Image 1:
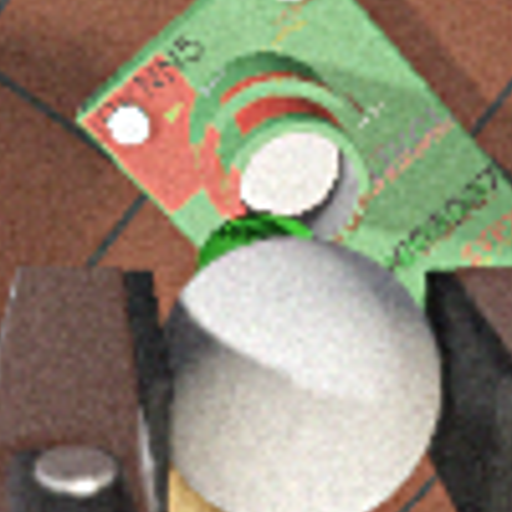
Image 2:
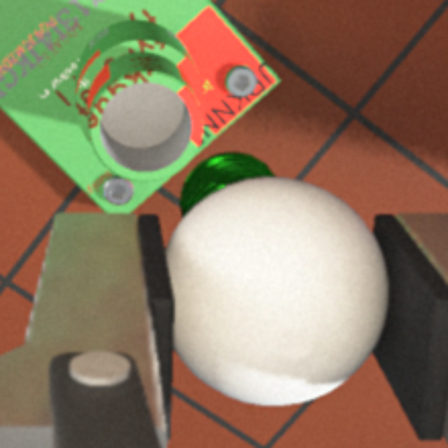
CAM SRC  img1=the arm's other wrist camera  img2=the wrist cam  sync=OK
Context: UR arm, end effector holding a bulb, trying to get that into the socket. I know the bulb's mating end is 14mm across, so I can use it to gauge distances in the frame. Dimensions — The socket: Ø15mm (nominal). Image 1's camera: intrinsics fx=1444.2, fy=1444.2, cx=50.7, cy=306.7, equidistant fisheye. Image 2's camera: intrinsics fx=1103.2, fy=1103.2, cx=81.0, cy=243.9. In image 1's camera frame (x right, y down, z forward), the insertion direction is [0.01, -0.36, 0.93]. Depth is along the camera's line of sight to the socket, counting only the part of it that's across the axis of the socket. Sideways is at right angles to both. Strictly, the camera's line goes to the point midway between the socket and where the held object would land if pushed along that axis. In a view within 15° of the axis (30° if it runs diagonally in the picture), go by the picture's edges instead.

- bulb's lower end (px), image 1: (260, 271)
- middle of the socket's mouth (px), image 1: (299, 191)
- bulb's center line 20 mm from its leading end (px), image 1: (282, 341)
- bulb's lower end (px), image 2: (228, 198)
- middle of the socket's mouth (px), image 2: (146, 128)
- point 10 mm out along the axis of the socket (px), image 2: (150, 145)
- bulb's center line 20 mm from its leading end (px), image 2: (255, 256)
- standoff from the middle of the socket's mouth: 32.1 mm
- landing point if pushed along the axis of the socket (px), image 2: (202, 132)
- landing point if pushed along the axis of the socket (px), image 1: (228, 184)

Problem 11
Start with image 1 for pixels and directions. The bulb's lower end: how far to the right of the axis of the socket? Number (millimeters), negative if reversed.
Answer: -7.9

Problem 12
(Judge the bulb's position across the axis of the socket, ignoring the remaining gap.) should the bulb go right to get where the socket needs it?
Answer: yes

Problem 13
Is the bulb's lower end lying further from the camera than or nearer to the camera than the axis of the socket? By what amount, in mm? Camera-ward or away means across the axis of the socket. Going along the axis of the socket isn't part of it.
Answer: 4.7 mm nearer

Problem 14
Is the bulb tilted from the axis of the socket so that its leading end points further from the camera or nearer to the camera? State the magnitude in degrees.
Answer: 1.4° further

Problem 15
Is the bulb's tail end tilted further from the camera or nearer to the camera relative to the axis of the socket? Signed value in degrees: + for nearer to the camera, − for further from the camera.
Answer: 1.4

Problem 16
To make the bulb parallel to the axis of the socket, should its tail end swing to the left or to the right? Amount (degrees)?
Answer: 0.9° right

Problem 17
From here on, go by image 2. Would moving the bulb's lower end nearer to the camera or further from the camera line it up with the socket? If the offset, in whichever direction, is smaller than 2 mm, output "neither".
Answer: nearer

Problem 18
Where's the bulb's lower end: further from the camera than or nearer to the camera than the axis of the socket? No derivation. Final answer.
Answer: further
